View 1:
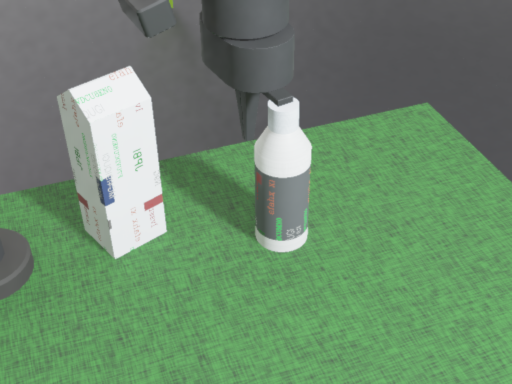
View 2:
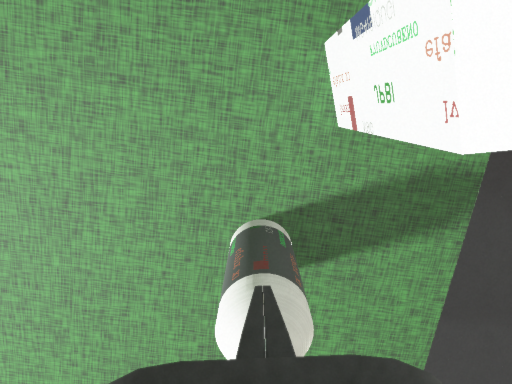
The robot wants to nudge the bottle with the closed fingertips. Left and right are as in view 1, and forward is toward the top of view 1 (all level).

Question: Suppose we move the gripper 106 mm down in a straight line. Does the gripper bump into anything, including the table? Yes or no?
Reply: Yes
